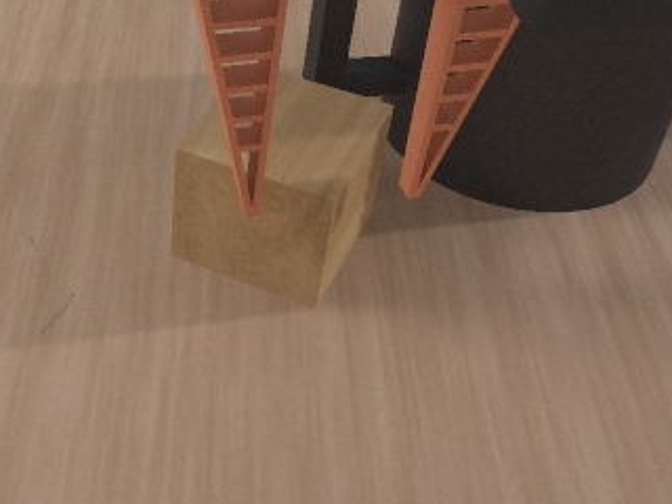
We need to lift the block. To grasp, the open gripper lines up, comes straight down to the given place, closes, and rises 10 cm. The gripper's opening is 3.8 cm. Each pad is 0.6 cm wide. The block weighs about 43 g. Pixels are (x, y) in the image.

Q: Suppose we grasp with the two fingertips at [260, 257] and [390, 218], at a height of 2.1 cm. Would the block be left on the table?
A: Yes
